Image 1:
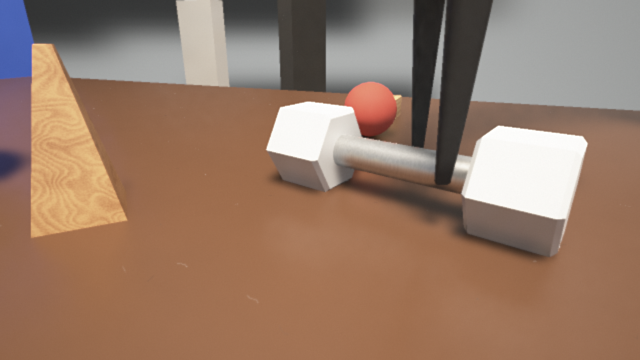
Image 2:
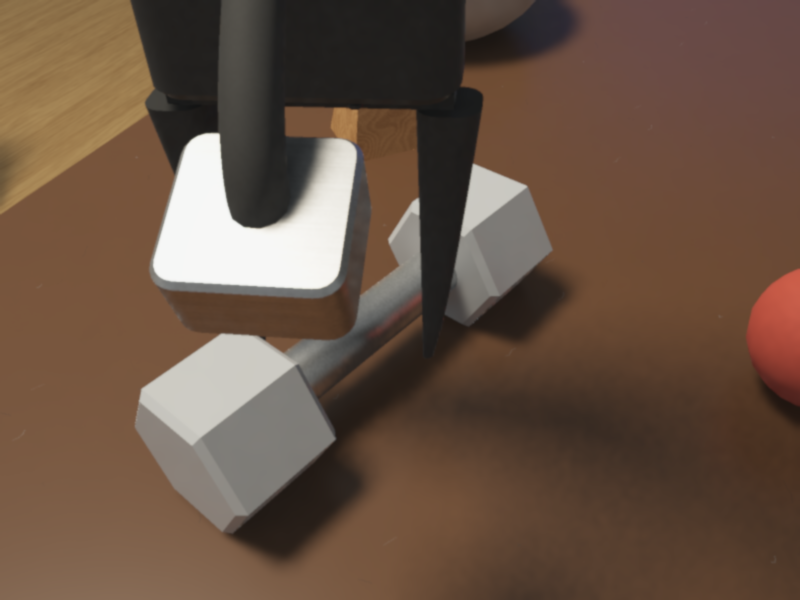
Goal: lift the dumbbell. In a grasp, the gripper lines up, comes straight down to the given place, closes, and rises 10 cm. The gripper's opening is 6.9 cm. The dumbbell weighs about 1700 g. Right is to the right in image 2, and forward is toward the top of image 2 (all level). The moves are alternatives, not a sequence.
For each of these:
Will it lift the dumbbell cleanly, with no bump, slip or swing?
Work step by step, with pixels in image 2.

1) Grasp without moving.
Open fingertips: (264, 342) and (423, 352)
Their height above the table: 3.1 cm
Way in: clear.
The fingers overlap it by 1.1 cm from their tips.
They meet a corner or a slope.
That's too steep for friction to hold.
Answer: No.

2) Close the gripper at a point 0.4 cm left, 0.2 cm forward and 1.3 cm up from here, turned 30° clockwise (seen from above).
Open fingertips: (271, 291) and (396, 356)
Their height above the table: 4.4 cm
Way in: clear.
Between the pads: nothing. They close 0.3 cm short of it.
Answer: No.
